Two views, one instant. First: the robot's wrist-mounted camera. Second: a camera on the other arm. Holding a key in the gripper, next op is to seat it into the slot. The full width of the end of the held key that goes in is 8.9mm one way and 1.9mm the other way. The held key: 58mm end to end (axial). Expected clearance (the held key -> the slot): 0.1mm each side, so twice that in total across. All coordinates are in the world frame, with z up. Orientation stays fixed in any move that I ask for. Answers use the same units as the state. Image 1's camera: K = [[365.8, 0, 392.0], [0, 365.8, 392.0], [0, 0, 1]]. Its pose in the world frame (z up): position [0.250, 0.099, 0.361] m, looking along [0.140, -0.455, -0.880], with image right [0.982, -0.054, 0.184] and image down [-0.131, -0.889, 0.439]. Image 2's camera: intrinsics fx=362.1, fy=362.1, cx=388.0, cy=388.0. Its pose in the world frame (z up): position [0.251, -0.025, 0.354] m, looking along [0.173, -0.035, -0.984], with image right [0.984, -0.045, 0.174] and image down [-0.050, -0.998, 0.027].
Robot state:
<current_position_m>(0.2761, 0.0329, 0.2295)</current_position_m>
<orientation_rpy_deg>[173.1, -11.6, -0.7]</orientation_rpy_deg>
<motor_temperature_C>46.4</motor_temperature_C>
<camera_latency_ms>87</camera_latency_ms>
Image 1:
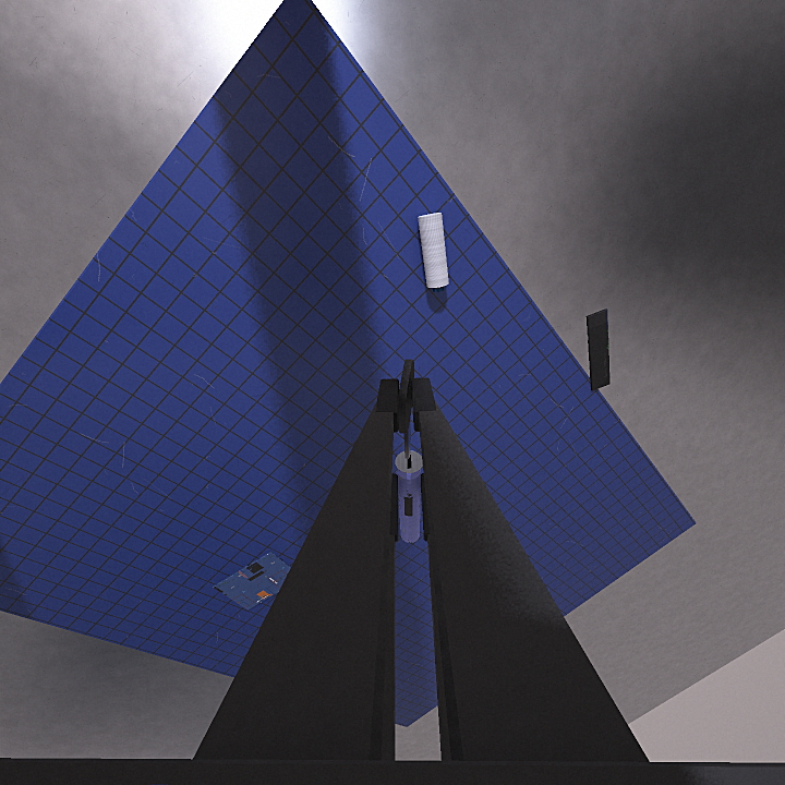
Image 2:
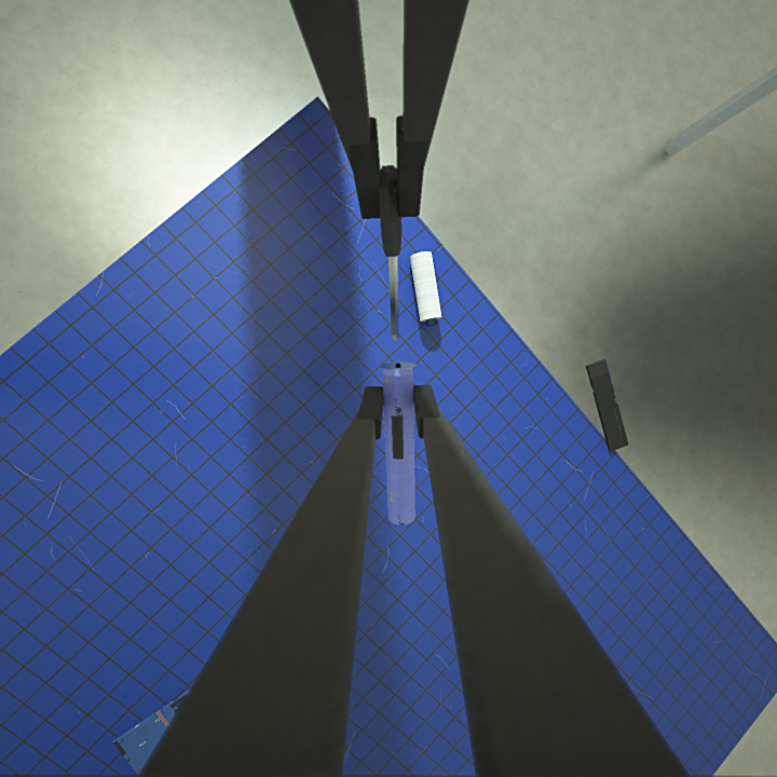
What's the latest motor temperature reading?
46.4 C
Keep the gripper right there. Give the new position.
(0.2761, 0.0329, 0.2295)
